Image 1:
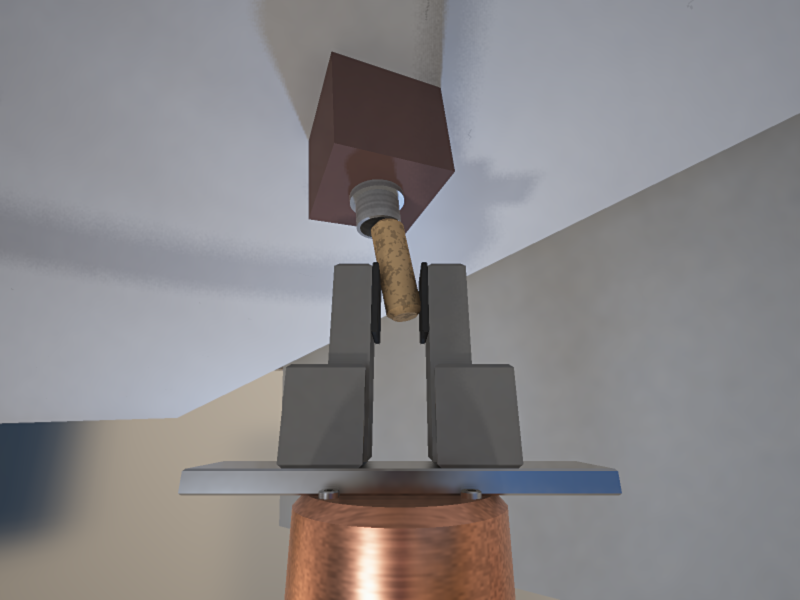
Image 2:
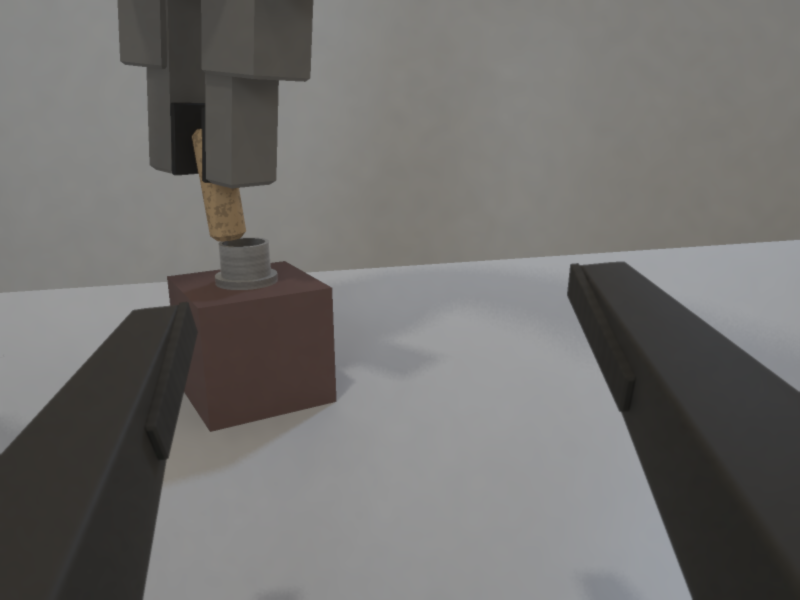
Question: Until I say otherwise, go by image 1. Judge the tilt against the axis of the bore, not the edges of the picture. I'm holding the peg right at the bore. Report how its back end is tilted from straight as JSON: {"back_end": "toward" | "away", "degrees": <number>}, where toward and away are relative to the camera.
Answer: {"back_end": "toward", "degrees": 2}
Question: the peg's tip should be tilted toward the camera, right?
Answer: yes
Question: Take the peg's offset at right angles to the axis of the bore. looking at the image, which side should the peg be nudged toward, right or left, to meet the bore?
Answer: left
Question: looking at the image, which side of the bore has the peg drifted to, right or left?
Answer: right
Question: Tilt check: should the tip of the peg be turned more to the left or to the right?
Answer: right
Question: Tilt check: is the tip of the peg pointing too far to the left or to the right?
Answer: left
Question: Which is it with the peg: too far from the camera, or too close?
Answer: Too close to the camera, 3.7 mm.
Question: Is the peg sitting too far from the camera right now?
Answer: No
